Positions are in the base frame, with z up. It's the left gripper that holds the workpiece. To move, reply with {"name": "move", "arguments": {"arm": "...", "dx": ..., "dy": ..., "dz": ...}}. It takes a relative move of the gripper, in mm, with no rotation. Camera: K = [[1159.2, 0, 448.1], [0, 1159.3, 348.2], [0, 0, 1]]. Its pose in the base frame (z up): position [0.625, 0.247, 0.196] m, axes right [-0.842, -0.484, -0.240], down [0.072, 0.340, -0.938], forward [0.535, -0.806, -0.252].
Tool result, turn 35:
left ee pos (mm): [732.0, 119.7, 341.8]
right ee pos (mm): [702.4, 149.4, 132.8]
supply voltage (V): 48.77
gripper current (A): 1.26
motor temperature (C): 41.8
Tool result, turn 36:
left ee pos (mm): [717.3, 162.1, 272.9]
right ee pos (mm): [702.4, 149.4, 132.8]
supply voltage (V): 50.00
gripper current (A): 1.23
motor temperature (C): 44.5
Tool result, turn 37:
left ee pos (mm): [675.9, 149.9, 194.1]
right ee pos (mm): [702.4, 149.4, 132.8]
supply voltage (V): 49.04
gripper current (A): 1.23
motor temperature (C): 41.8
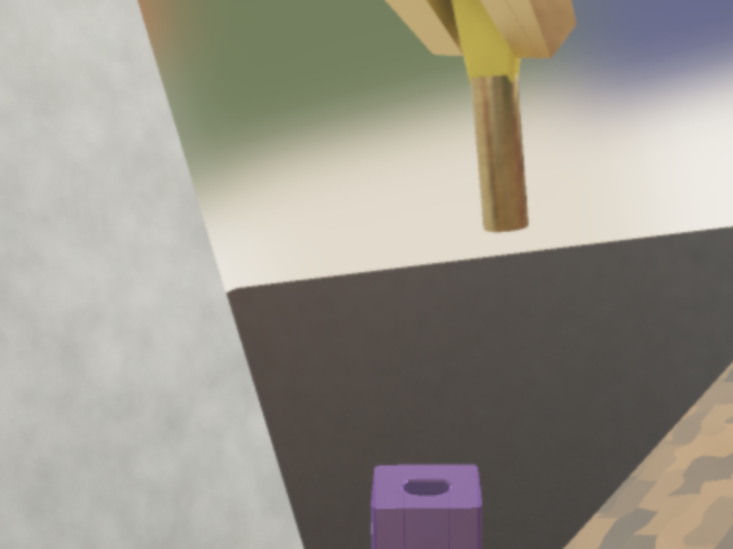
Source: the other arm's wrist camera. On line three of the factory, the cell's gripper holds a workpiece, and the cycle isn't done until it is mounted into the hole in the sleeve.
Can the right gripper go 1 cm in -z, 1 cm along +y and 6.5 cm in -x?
{"name": "move", "arguments": {"arm": "right", "dx": -65.0, "dy": 10.0, "dz": -10.0}}
